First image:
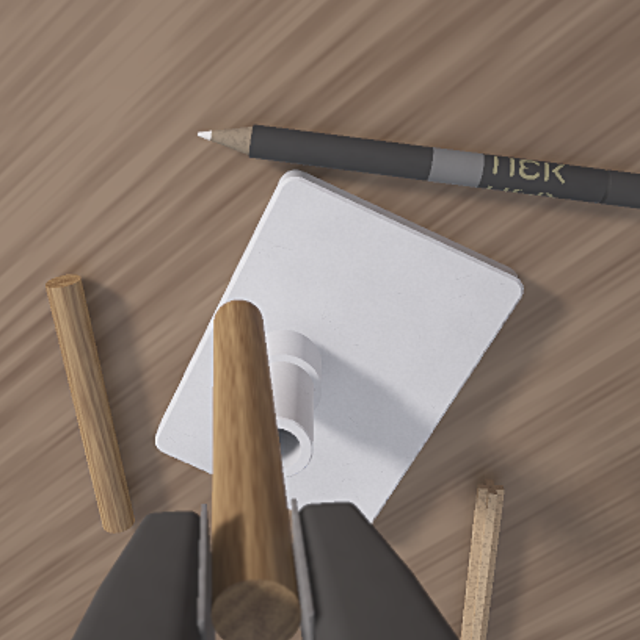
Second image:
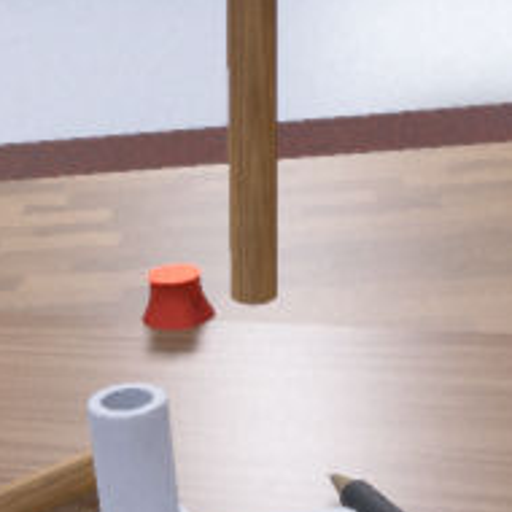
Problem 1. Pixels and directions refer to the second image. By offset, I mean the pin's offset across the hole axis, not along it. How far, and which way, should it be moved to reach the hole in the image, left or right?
28.7 mm left

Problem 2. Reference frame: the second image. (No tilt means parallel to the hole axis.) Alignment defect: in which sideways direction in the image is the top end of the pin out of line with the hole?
Right

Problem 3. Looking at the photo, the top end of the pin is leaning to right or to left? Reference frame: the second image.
right

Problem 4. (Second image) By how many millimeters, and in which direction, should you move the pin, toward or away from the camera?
23.8 mm toward the camera

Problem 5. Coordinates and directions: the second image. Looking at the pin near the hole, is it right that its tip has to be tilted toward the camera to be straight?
Yes

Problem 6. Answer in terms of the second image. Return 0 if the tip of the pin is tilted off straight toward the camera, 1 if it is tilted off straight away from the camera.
1
